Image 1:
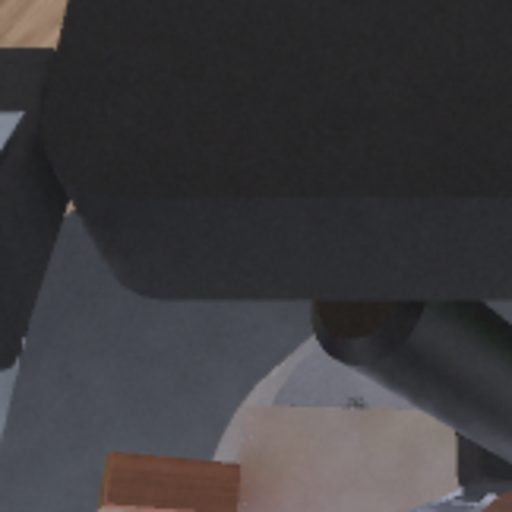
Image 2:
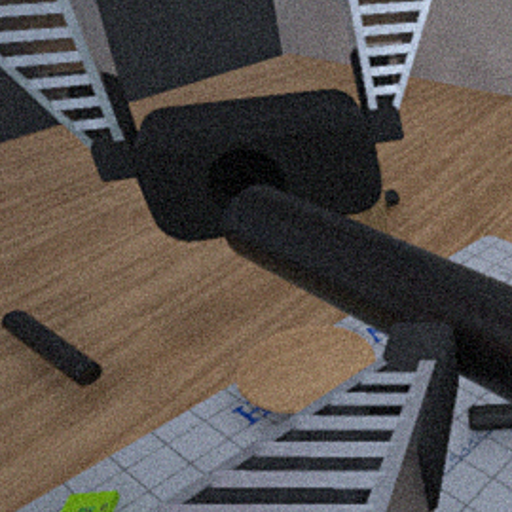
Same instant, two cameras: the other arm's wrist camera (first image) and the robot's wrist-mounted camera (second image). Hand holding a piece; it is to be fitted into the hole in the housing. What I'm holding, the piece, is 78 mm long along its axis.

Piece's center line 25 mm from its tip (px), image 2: (342, 261)
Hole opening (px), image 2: (247, 184)
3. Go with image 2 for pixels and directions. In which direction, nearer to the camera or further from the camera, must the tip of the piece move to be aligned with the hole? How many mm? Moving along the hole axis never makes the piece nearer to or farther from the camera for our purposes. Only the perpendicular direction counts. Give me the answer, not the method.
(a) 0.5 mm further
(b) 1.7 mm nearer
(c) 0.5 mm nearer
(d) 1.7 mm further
d
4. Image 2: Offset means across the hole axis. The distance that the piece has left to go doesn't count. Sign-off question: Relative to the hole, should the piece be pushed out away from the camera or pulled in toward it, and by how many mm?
Out away from the camera, 1.7 mm
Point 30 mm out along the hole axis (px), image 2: (252, 253)
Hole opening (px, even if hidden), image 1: (339, 180)
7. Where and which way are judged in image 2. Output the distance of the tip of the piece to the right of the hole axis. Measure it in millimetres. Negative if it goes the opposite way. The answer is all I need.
0.9
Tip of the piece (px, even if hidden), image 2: (255, 220)
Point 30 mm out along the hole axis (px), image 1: (349, 308)
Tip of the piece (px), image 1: (358, 289)
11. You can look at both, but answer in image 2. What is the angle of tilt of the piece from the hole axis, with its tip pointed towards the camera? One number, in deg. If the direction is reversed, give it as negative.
-8.0
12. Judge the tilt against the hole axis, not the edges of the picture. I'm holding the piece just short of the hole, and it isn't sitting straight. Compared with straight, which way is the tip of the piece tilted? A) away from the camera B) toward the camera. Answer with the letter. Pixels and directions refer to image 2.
A
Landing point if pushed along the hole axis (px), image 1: (353, 196)
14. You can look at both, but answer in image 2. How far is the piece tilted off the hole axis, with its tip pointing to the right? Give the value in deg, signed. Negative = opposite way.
-28.5
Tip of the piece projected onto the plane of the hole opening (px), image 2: (252, 176)
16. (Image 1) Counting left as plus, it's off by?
-1.1 mm
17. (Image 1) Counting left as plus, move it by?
1.1 mm
